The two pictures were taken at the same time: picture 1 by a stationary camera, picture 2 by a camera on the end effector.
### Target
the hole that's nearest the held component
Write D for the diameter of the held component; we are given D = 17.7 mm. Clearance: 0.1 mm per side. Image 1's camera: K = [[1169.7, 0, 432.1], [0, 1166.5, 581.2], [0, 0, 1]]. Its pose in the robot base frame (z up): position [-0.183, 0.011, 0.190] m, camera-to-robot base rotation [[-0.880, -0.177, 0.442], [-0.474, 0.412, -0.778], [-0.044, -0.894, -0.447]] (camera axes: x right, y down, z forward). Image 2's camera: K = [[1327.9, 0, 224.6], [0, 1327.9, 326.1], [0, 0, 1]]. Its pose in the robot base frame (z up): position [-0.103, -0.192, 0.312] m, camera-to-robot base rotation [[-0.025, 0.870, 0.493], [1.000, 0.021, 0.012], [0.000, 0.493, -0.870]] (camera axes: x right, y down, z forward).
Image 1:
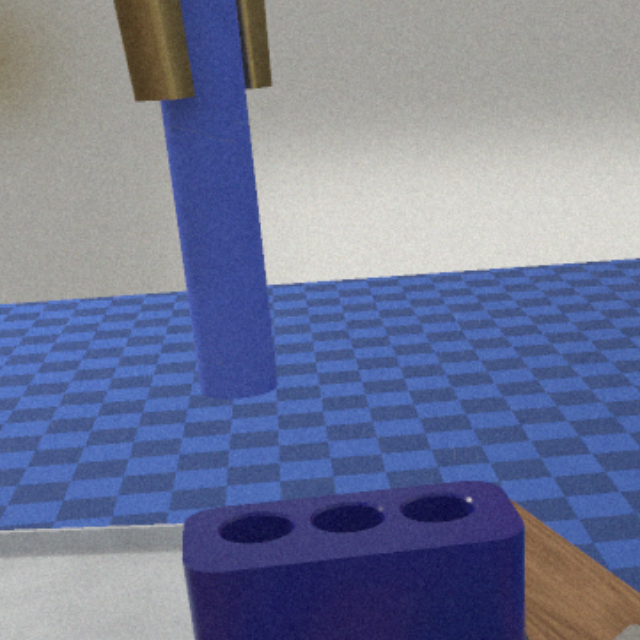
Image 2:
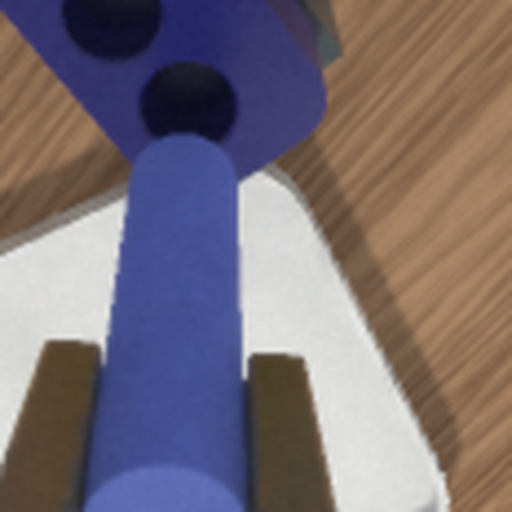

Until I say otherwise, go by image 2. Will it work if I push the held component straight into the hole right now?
Yes. It's lined up and straight, so guide it straight in.
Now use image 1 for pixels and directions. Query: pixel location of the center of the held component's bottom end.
[239, 387]
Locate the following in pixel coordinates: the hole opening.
[257, 526]
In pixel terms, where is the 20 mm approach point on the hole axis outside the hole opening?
[247, 450]
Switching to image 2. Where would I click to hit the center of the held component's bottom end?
[183, 185]
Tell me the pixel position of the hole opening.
[188, 108]
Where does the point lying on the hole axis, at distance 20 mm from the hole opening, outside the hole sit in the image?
[185, 149]
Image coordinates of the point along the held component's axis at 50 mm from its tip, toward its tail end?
[175, 338]
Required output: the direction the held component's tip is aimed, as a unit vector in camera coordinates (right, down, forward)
[0.00, -0.49, 0.87]
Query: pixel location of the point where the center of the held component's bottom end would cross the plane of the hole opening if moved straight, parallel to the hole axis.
[188, 109]
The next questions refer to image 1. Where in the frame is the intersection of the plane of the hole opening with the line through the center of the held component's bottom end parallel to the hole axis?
[256, 527]
